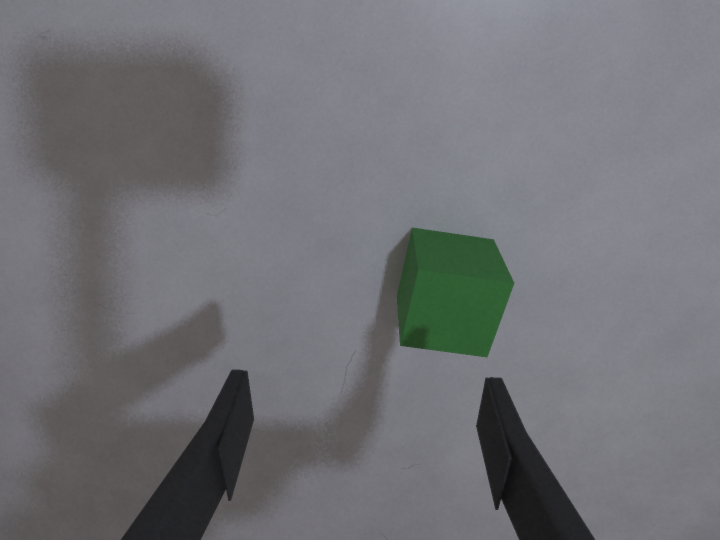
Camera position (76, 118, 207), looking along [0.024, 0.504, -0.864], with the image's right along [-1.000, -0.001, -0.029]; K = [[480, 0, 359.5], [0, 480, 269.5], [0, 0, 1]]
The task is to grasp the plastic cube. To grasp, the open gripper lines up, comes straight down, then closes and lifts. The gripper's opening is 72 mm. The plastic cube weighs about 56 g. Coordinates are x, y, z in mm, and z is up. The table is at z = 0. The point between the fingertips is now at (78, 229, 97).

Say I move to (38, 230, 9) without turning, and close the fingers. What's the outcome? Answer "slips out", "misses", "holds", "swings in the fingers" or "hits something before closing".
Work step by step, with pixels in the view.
Open fingertips: (376, 262) and (529, 266)
Their height above the table: 9 mm
Way in: clear.
The fingers overlap it by 30 mm from their tips.
Width at the pads: 42 mm
Once gripped, the pads press on it head-on.
Weight: about 56 g
Center of mass: (448, 290), 10 mm horizontally from the middle of where it's gripped
The pads can hold that.
Answer: holds
